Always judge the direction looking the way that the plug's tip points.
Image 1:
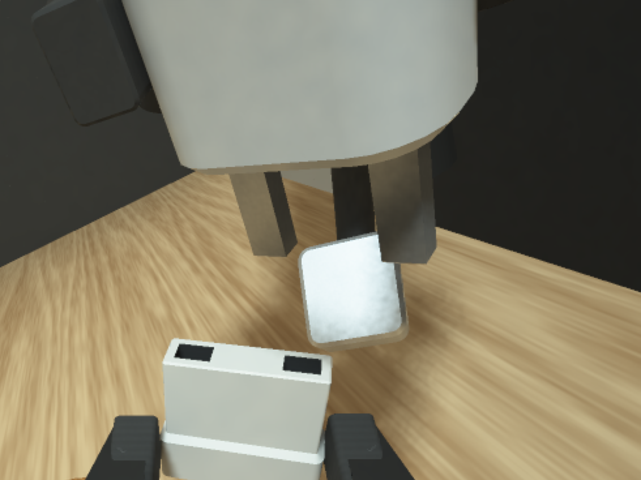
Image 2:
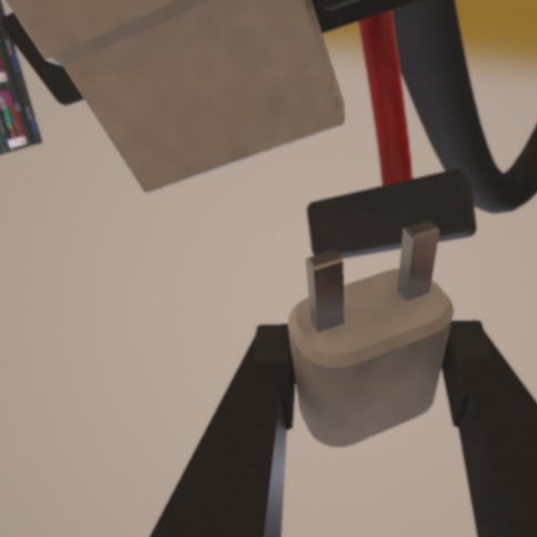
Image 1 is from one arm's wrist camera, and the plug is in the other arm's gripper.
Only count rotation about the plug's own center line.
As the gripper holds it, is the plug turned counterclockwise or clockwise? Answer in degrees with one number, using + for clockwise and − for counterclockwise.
+24
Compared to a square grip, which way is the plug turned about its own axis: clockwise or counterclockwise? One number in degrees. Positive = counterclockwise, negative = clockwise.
-24
